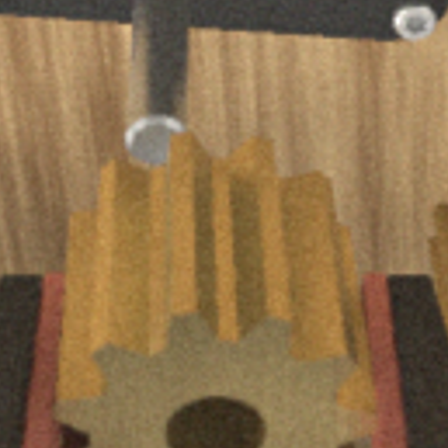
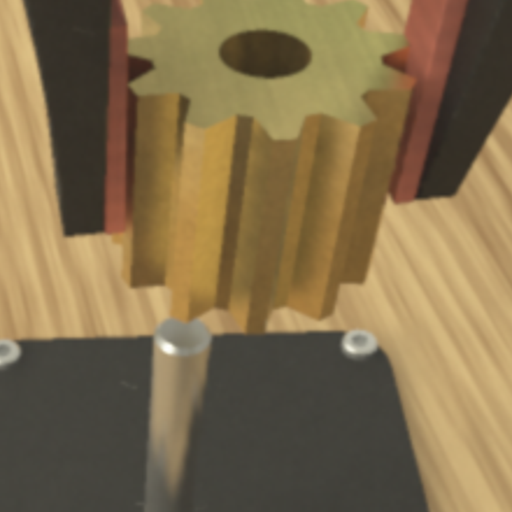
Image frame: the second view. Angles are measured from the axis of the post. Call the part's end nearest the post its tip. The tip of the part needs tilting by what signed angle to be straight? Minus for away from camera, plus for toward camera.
-2.3°
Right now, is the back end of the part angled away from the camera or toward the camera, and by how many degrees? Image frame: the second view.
Away from the camera, 2.3 degrees
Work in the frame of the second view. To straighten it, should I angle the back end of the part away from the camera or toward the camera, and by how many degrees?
Toward the camera, 2.3 degrees
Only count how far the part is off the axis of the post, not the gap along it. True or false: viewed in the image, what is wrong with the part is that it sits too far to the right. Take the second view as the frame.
True
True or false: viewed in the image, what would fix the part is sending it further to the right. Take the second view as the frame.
False
